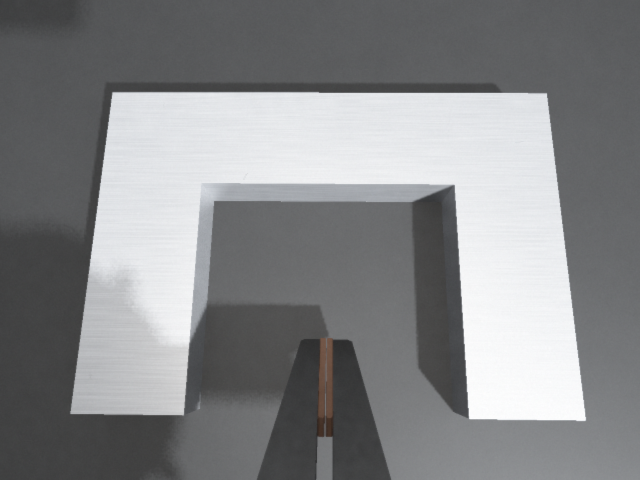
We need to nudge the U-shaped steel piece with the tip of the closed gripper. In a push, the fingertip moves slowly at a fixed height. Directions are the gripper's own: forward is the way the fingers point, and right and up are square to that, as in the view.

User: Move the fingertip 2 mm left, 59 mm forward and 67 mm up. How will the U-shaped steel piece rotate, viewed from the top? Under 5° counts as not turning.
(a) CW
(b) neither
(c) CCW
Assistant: b
